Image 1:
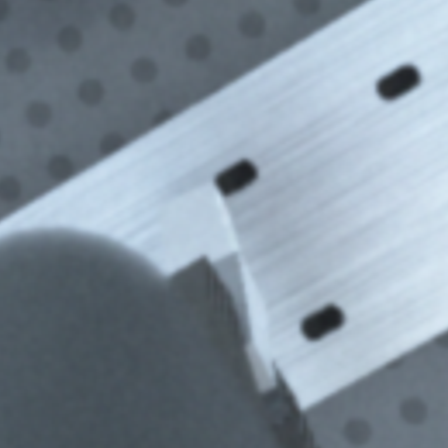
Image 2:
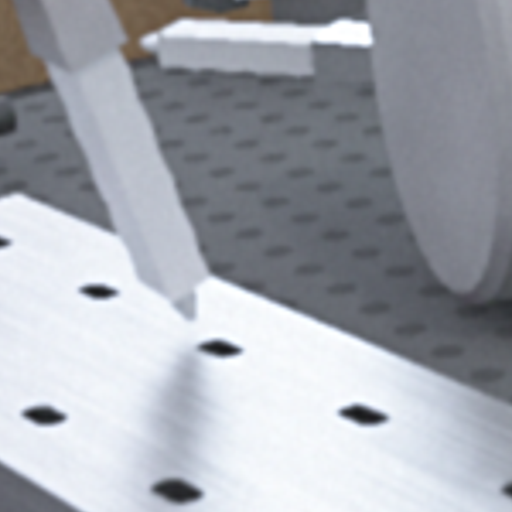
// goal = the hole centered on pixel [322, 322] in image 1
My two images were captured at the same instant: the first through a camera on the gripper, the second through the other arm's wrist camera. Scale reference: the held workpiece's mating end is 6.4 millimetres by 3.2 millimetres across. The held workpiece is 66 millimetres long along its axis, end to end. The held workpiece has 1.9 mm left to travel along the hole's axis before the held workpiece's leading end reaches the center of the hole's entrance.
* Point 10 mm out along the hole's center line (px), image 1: (324, 334)
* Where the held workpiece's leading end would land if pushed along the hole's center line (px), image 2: (191, 331)
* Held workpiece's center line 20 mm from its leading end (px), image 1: (200, 241)
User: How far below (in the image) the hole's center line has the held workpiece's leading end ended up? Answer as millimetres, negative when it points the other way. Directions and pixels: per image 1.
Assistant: -19.8
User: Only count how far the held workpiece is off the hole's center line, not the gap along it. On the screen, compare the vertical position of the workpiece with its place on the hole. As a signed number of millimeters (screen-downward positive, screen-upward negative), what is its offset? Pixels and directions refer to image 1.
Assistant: -19.8 mm
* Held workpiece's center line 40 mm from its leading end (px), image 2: (81, 54)
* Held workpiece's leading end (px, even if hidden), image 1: (190, 199)
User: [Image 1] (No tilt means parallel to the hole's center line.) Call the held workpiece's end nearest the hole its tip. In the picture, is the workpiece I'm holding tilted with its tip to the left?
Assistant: Yes
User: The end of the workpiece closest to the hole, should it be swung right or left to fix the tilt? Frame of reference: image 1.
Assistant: It should be swung right.
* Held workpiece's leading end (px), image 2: (189, 318)
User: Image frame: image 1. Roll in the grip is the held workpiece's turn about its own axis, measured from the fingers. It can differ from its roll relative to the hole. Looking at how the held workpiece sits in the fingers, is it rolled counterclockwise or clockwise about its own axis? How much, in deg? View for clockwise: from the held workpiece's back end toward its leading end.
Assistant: Clockwise, 6.0°
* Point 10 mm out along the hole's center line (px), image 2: (32, 342)
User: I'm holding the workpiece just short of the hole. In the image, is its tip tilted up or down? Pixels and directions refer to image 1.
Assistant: Up
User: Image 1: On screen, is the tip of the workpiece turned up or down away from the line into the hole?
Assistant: up
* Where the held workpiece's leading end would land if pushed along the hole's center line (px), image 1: (191, 198)
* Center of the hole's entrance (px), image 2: (44, 415)
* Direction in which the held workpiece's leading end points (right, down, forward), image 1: [0.00, -0.23, 0.97]
